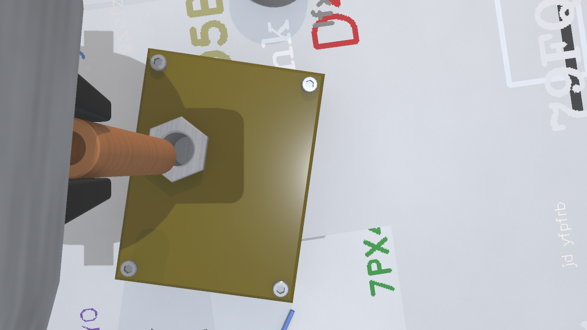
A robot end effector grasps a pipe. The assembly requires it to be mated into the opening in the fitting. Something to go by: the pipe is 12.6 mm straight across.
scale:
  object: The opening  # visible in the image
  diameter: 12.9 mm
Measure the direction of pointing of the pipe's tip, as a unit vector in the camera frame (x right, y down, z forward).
[-0.02, 0.01, 1.00]
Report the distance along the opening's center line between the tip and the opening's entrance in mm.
Hard to tell when looking along the axis: about 6 to 25 mm. A look from the side would settle it.
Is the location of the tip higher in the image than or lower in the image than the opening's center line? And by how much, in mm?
3.0 mm lower
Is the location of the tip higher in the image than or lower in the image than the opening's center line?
Lower
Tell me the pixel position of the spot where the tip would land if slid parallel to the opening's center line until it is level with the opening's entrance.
(167, 157)
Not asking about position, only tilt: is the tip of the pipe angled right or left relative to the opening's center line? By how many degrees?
0°
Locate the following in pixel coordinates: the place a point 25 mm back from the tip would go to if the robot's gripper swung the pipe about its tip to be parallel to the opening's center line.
(134, 154)
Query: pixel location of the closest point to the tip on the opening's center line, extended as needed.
(167, 147)
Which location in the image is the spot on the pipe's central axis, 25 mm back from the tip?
(133, 154)
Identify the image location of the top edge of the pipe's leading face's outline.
(158, 138)
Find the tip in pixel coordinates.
(158, 156)
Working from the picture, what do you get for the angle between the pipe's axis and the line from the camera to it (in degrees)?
16
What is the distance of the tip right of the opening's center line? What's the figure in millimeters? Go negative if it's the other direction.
-3.1
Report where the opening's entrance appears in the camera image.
(176, 149)
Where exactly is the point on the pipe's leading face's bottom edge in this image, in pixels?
(158, 174)
